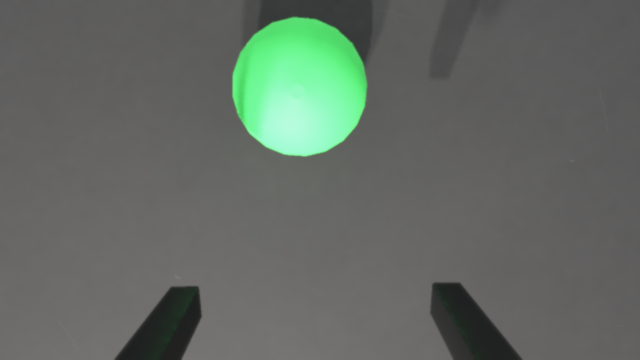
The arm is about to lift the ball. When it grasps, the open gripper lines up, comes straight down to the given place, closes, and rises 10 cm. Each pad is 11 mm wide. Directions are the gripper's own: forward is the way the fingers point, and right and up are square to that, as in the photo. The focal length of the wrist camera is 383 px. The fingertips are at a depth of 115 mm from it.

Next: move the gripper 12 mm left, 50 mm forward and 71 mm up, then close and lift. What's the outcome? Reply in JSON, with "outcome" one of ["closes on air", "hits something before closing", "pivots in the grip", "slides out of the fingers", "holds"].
{"outcome": "holds"}

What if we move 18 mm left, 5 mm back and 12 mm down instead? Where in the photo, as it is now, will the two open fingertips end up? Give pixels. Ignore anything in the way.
[137, 346] and [371, 342]

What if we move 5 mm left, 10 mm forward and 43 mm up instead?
[180, 154] and [414, 151]

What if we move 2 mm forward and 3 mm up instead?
[201, 290] and [429, 286]

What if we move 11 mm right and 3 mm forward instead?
[238, 296] and [463, 293]

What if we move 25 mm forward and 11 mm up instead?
[217, 236] and [412, 233]

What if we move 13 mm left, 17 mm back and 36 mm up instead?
[110, 207] and [407, 203]

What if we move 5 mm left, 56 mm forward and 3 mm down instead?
[226, 236] and [382, 234]

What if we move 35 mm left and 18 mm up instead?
[71, 246] and [314, 243]
